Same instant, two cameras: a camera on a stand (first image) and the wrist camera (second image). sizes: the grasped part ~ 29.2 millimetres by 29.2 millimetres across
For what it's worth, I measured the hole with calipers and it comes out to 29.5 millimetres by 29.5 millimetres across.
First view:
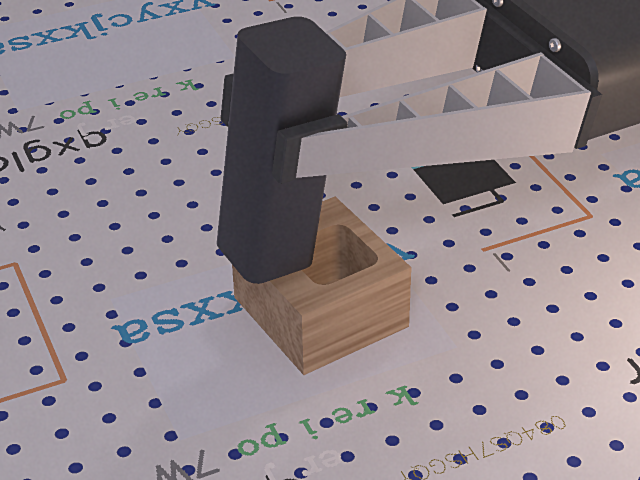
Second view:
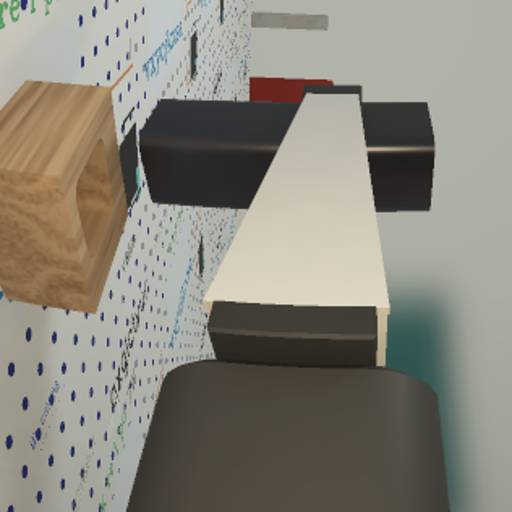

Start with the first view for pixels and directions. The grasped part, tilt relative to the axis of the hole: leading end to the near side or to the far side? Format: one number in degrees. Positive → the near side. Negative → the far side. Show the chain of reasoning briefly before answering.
If it were straight, the grasped part would be seen about 50° from end-on
It's seen about 49° from end-on
Its tail end leans 50 - 49 = 1° to the near side, so its leading end points to the far side
Answer: -1
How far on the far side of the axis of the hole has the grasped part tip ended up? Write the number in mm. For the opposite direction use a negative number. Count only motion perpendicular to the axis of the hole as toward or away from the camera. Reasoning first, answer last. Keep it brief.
The first view: leading end at (264, 251), hole at (331, 253)
The second view: leading end at (158, 150), hole at (95, 197)
Let g be the gap along the axis, d the offset away from the first view's camera, and s the offset to the right in the first view
s ≈ -25.4 mm
In the first view it looks 1.1 mm out along the axis: 0.77 g + 0.64 d + 0.02 s = 1.1
In the second view it looks -18.3 mm across the axis (down is positive): 0.99 d + 0.16 s = -18.3
Solving: g = 14.0 mm, d = -14.4 mm
Answer: -14.4
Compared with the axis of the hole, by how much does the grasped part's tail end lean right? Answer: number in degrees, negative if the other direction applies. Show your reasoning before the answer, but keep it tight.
Leading end at (264, 251)
50 mm back along its center line: (278, 144)
If it were straight, that would be at (258, 142)
The difference has a component of 19.9 px right
At about 2.85 px/mm, that's 19.9 / 2.85 = 7.0 mm
Its tail end leans asin(7.0 / 50) = 8° that way, so its leading end points left
Answer: 8
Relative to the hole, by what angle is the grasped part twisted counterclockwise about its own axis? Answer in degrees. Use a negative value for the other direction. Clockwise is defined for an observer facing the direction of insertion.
1
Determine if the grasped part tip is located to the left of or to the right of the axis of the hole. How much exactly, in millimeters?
left, 25.4 mm
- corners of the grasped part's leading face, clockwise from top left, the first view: (211, 239), (277, 218), (318, 264), (250, 287)
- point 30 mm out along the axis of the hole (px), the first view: (330, 192)
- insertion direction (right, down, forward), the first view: [0.01, 0.77, 0.64]
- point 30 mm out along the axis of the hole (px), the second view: (190, 205)
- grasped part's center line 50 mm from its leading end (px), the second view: (302, 156)
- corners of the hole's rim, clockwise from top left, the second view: (102, 131), (114, 205), (91, 265), (73, 188)
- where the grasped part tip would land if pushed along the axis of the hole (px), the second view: (119, 147)
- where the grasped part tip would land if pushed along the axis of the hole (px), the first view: (265, 280)
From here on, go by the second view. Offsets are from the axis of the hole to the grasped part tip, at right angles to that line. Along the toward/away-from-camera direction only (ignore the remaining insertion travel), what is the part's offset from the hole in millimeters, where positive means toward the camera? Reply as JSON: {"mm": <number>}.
{"mm": -23.7}
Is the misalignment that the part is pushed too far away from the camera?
Yes
